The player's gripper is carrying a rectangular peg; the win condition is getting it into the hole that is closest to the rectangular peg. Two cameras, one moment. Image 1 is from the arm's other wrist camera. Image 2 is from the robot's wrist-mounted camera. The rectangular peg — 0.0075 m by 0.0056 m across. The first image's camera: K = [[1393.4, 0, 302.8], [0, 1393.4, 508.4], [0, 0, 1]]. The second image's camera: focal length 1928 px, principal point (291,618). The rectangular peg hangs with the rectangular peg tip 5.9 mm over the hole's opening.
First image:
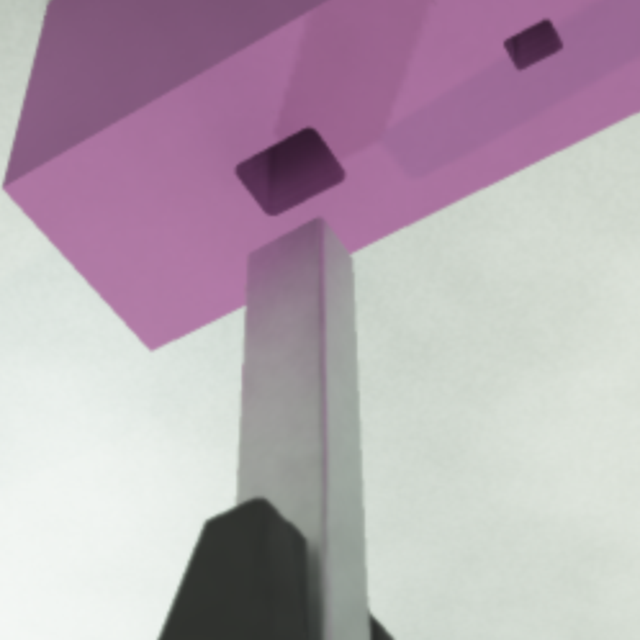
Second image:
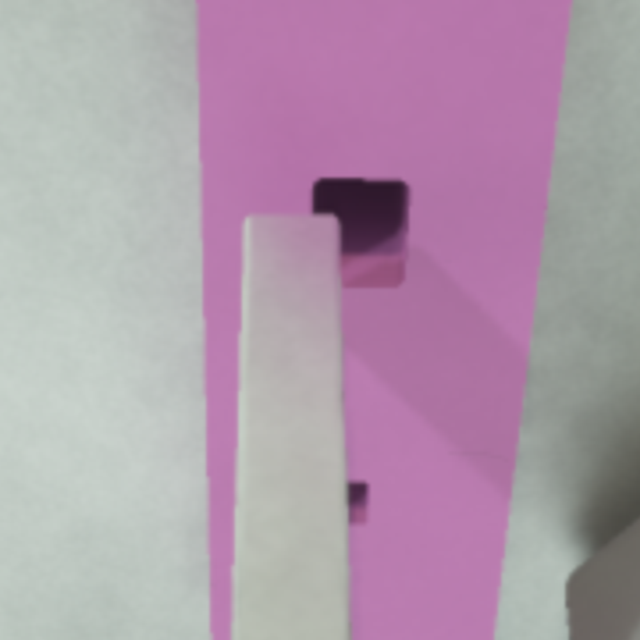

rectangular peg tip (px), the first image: (300,256)
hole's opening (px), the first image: (290,173)
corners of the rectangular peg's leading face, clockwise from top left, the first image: (244,253), (321,212), (356,260), (281,299)
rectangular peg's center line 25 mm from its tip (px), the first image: (300,460)
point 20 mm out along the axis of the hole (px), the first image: (289,325)
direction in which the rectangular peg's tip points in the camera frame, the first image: [0.00, -0.71, 0.71]
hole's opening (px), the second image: (359,234)
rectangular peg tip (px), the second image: (291,264)
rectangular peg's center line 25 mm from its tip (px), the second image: (291,545)
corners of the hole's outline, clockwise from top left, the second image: (312,177), (411,180), (404,288), (309,286)
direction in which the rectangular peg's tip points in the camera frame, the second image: [0.00, -0.71, 0.71]
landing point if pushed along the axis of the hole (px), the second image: (294,211)
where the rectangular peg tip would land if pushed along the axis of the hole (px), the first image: (300,215)
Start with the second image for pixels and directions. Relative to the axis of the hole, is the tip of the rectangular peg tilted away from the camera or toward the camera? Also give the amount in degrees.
toward, 1°
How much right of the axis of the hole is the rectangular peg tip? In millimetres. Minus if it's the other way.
-4.1
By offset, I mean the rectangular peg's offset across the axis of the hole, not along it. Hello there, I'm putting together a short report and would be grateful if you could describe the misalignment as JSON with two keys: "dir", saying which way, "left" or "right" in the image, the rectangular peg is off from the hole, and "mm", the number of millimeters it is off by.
{"dir": "left", "mm": 4.1}
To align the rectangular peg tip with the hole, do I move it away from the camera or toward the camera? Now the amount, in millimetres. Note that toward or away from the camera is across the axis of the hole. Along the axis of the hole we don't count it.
away, 1.5 mm
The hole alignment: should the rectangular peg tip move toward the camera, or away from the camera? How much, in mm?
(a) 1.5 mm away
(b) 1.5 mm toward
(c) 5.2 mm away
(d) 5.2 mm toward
a
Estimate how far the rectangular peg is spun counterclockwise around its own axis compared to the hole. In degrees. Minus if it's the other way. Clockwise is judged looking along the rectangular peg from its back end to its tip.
1
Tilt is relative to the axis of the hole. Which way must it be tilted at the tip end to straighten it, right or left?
right
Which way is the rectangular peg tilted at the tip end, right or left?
Left
